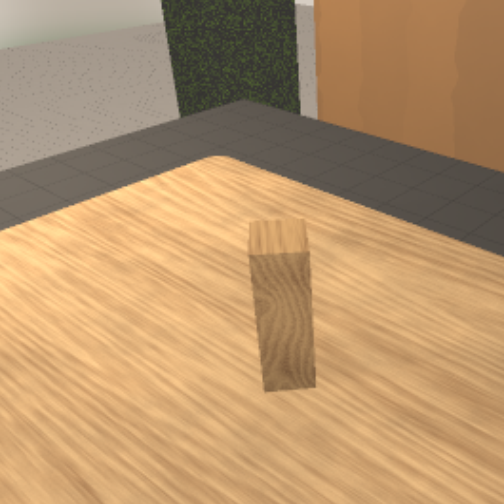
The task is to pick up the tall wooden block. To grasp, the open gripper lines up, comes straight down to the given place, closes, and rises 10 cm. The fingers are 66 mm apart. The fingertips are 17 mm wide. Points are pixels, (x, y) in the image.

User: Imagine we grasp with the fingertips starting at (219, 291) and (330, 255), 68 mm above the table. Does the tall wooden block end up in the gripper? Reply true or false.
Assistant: true
